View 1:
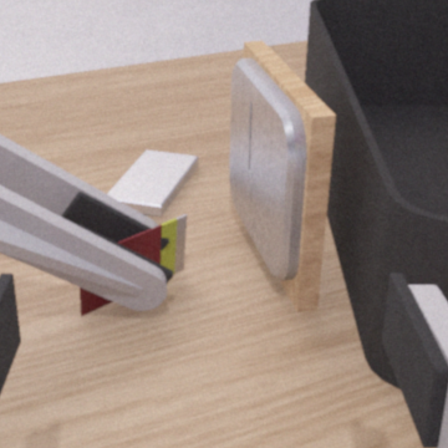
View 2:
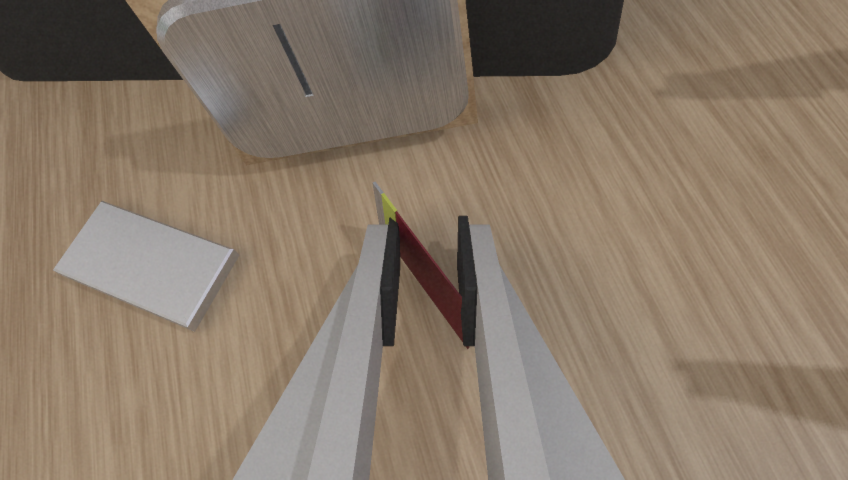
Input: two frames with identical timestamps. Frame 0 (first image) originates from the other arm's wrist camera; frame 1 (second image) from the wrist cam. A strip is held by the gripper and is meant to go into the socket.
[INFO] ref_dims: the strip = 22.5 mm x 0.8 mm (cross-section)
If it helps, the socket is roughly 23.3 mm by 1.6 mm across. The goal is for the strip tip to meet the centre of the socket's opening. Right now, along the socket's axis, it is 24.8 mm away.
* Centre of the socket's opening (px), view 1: (250, 138)
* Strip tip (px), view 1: (184, 242)
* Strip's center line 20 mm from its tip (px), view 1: (135, 264)
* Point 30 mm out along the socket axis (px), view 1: (159, 146)
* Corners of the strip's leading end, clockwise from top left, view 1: (185, 214), (187, 215), (183, 269), (182, 268)
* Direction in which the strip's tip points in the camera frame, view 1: [0.77, -0.39, 0.51]
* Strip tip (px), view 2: (377, 207)
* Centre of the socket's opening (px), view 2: (293, 63)
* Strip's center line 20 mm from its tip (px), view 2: (420, 264)
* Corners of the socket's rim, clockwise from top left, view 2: (272, 26), (279, 24), (312, 94), (306, 96)
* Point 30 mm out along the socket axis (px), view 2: (296, 169)
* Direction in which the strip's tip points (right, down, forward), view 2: [-0.55, -0.72, 0.41]
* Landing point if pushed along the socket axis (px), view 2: (370, 129)
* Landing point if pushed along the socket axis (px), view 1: (256, 234)
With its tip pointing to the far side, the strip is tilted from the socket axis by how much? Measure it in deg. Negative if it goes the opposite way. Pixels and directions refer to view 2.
5
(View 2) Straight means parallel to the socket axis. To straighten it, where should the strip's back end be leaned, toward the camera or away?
It should be leaned away from the camera.
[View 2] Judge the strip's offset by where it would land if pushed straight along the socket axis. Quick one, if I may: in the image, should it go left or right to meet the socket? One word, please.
left
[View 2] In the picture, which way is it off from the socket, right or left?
right
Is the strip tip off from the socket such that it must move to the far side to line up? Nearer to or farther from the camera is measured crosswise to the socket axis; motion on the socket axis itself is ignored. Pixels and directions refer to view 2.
No
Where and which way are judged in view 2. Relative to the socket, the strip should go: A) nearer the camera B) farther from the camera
A
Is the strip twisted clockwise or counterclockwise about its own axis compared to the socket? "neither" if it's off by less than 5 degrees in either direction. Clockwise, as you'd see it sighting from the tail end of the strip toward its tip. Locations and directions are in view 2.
Clockwise
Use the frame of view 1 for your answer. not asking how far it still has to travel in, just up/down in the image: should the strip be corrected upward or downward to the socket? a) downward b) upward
b
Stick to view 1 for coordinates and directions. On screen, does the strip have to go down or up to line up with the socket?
Up
